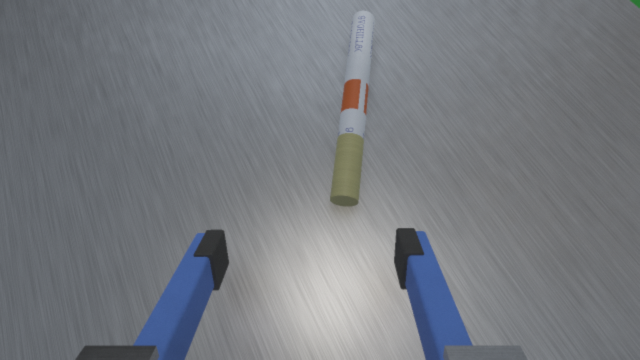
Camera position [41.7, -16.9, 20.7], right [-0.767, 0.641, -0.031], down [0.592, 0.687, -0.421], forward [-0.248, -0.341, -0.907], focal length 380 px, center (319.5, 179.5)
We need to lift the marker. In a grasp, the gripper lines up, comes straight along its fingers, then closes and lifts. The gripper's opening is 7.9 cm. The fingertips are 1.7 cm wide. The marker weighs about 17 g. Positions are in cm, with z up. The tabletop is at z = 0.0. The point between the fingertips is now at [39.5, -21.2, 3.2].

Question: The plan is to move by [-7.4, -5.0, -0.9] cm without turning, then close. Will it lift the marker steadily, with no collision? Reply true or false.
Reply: false

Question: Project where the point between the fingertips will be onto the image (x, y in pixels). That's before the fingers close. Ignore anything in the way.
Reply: [354, 106]
